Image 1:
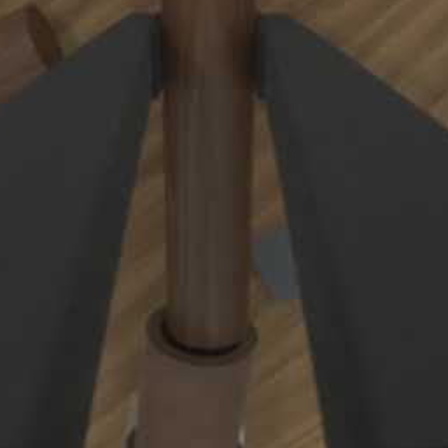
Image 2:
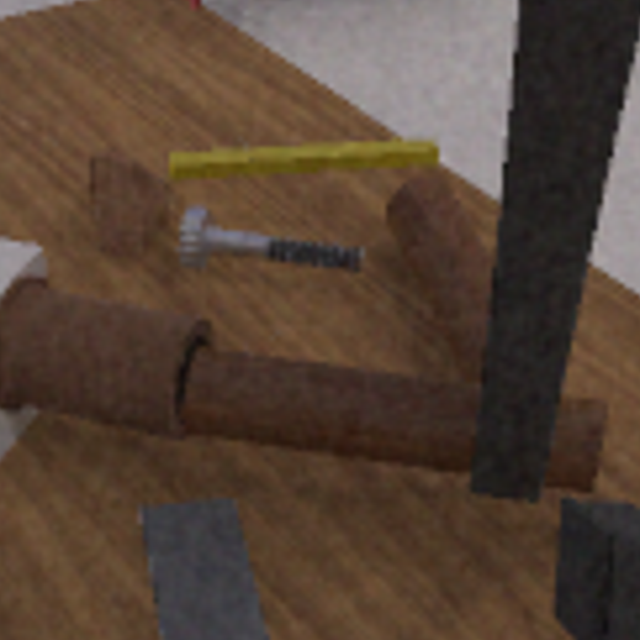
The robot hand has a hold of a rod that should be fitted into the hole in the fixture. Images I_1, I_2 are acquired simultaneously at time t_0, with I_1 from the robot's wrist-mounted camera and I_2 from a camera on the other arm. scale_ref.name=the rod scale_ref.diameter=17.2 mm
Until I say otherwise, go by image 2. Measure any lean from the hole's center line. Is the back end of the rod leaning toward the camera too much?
No
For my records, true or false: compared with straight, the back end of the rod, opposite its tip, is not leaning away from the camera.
False
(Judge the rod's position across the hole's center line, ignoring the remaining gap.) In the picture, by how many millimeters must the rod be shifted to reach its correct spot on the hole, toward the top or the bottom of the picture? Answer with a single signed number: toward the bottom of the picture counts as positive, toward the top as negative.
-1.7 mm
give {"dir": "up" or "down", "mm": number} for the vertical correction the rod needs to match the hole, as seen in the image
{"dir": "up", "mm": 1.7}
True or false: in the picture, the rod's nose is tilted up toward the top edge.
False
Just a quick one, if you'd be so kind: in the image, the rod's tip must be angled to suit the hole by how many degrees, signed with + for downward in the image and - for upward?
-4°
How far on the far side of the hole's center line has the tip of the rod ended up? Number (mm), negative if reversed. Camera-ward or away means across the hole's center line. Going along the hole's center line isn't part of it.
-0.3
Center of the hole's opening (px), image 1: x=202, y=331
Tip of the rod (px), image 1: x=208, y=324
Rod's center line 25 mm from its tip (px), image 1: x=208, y=223
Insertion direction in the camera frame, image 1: [-0.12, 0.96, 0.27]
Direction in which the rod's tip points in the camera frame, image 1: [0.00, 0.96, 0.27]
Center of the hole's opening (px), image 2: x=192, y=380
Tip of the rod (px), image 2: x=195, y=390
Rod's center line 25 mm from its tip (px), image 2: x=322, y=408
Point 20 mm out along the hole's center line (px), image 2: x=290, y=401
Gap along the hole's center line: 1.1 mm
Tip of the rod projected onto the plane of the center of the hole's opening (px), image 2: x=190, y=389
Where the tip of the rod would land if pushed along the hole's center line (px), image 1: x=207, y=328
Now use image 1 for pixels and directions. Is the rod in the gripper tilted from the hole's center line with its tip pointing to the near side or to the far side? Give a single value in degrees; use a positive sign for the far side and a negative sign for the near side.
1
